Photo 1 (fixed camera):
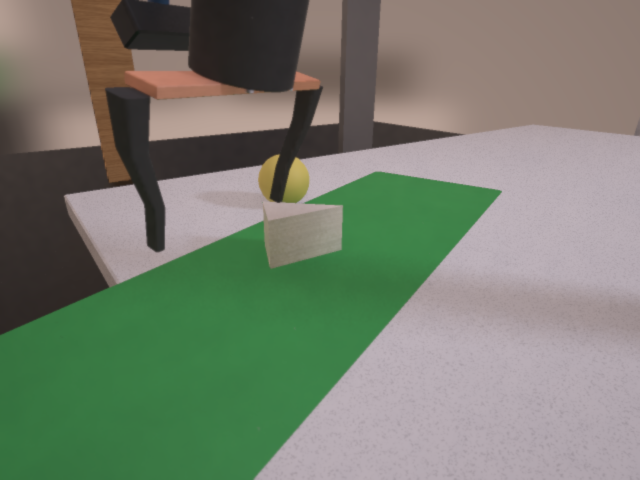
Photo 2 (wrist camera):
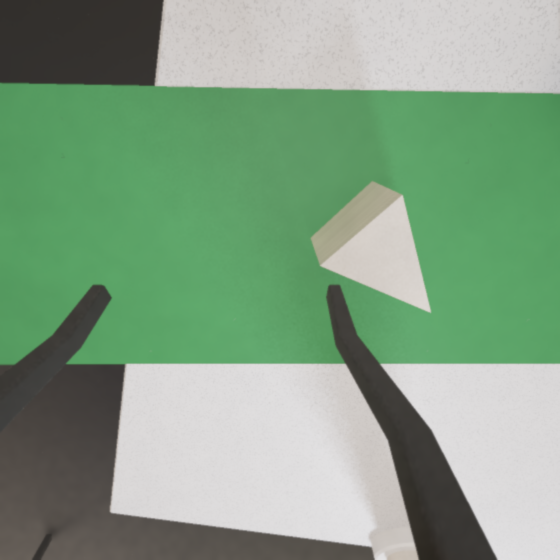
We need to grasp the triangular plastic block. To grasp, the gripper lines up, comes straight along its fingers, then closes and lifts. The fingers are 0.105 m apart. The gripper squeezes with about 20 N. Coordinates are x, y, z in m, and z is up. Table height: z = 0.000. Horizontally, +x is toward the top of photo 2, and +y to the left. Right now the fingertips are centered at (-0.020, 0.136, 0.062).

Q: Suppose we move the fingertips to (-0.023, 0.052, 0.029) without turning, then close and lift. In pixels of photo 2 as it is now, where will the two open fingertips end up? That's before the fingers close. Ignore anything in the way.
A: (283, 267) and (456, 267)

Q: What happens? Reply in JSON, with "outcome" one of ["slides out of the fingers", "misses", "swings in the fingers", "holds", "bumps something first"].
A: {"outcome": "holds"}

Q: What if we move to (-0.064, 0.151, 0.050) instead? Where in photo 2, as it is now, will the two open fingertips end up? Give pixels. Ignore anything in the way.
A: (118, 345) and (293, 345)

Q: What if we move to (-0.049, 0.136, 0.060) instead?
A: (127, 337) and (321, 336)
